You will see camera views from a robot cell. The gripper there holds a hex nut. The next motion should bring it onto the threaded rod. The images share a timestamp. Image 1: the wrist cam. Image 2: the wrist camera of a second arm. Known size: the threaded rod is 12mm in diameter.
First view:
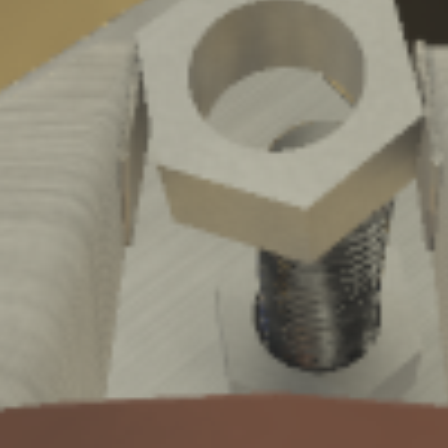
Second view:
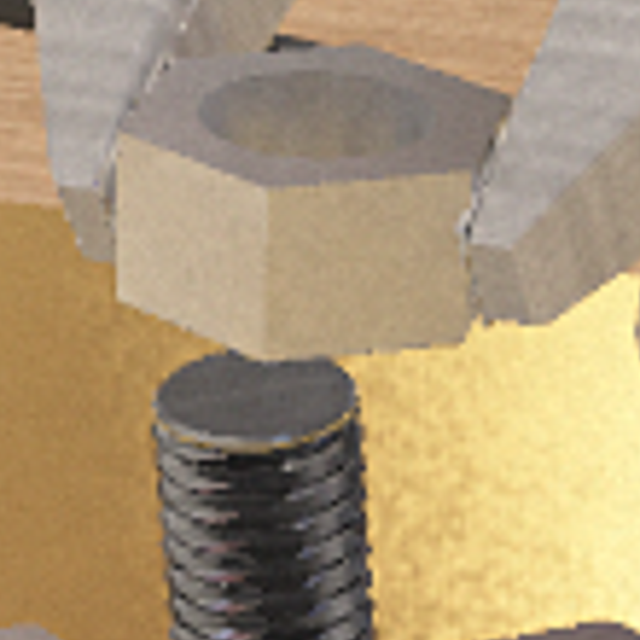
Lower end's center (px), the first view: [284, 137]
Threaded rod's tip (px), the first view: [326, 175]
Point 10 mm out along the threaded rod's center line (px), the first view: [331, 110]
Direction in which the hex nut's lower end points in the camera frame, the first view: [0.06, 0.50, 0.87]
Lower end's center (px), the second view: [311, 284]
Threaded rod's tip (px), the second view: [254, 391]
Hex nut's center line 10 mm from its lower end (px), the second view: [316, 117]
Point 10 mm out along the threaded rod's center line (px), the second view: [242, 232]
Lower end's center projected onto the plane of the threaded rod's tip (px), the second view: [318, 395]
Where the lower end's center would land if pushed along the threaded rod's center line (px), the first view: [283, 182]

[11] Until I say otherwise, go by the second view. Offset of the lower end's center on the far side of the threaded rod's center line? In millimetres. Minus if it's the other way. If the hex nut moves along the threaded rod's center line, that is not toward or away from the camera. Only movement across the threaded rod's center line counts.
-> -1.0

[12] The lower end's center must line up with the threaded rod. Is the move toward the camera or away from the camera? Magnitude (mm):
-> Away, 1.0 mm

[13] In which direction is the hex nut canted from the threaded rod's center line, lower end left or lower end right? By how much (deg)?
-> Left, 5°

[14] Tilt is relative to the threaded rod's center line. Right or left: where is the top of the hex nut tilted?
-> right

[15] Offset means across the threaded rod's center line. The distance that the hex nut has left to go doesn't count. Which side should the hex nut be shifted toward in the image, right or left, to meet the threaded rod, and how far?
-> Left, 3.6 mm

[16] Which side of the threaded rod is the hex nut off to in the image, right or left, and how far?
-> Right, 3.6 mm

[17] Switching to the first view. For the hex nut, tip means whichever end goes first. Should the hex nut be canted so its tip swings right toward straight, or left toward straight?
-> Left

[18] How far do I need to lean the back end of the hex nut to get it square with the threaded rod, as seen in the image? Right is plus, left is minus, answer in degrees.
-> 3°
